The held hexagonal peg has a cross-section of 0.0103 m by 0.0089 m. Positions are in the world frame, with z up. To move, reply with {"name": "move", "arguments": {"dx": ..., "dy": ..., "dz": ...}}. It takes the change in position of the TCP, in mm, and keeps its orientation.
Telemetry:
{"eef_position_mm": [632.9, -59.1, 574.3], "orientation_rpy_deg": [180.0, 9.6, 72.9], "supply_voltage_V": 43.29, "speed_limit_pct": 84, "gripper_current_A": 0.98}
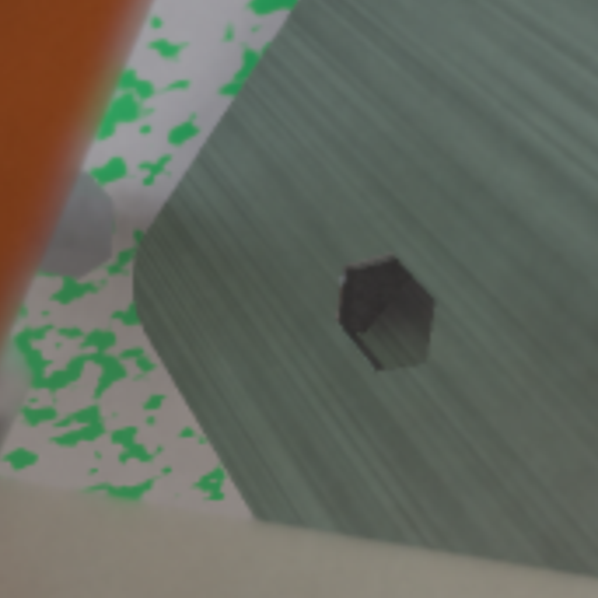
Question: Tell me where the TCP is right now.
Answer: [632.9, -59.1, 574.3]
